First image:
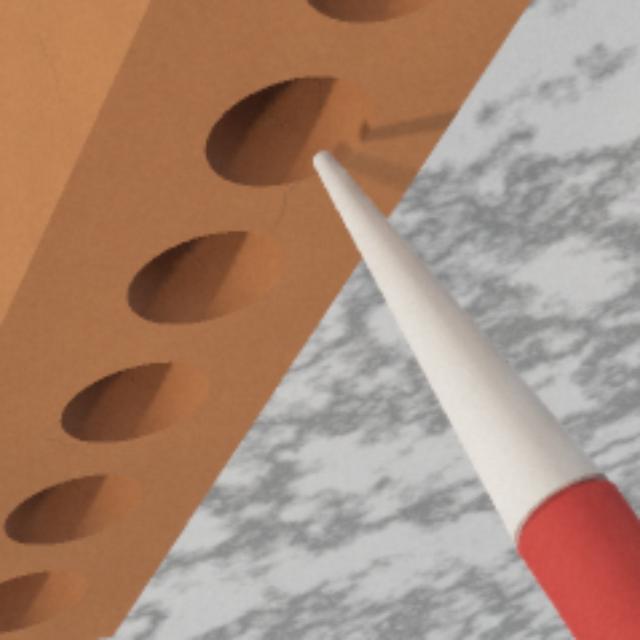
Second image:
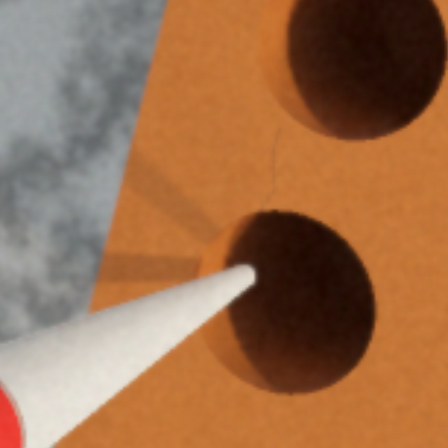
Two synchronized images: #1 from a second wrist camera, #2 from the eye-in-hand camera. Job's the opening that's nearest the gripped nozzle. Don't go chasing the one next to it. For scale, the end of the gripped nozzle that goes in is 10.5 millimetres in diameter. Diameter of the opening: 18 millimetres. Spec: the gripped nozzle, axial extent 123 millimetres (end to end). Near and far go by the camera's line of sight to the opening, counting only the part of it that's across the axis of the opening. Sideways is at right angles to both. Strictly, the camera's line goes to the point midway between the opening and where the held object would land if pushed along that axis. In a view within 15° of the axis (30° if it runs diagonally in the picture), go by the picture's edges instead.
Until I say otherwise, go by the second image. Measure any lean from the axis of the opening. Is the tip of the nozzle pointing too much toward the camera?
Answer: Yes
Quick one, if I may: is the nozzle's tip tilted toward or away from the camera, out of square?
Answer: Toward
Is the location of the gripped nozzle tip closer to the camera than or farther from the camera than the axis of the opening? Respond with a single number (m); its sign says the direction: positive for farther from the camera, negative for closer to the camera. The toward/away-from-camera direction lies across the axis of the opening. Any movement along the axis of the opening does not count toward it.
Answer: +0.001
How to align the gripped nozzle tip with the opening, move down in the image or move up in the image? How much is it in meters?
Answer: Down, 0.004 m
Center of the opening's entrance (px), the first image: (291, 133)
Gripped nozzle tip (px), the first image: (321, 157)
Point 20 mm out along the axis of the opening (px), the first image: (351, 289)
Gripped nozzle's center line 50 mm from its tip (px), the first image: (570, 523)
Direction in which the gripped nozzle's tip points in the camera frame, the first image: [-0.56, -0.70, 0.45]
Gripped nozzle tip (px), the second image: (244, 275)
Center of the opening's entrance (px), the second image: (281, 302)
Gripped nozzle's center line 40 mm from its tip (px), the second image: (26, 393)
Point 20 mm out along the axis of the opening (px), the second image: (216, 339)
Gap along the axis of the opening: 0.002 m
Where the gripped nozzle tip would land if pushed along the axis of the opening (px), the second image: (250, 272)
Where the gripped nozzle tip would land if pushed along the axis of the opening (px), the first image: (316, 144)
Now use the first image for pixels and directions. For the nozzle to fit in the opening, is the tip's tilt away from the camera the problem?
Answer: Yes
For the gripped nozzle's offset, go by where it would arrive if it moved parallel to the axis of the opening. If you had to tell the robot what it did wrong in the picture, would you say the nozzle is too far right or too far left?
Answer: I'd say it's too far right.
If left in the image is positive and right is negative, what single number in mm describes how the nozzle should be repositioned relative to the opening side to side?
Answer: +2 mm
